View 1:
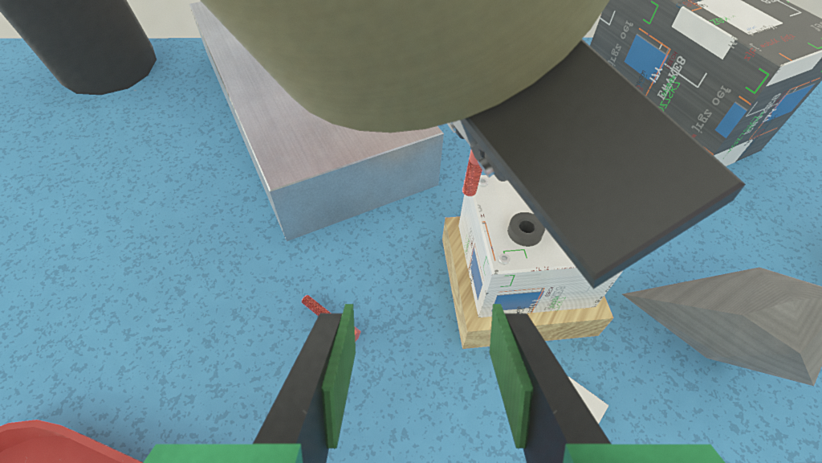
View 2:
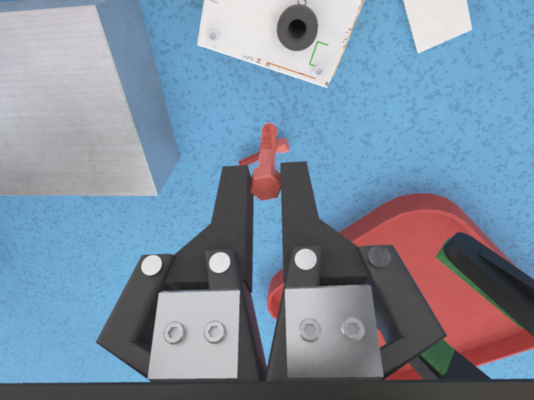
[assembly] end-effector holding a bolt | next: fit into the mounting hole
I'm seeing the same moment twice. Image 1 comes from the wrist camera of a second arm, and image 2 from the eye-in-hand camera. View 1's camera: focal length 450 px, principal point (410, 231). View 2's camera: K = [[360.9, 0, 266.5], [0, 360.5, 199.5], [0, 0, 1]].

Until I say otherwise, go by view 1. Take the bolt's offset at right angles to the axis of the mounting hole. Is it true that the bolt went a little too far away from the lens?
No
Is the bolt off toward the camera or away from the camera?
toward the camera
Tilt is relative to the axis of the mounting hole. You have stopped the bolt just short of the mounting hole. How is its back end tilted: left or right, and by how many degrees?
Right, 2°
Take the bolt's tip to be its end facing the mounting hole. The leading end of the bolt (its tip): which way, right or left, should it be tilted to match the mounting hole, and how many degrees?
Right, 2°
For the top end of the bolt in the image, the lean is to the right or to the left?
right
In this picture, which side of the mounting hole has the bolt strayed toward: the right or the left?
It has strayed toward the left.
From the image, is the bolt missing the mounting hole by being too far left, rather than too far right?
Yes
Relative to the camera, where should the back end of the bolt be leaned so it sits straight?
Away from the camera
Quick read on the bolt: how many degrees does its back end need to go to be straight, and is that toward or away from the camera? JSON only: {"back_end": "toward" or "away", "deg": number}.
{"back_end": "away", "deg": 4}
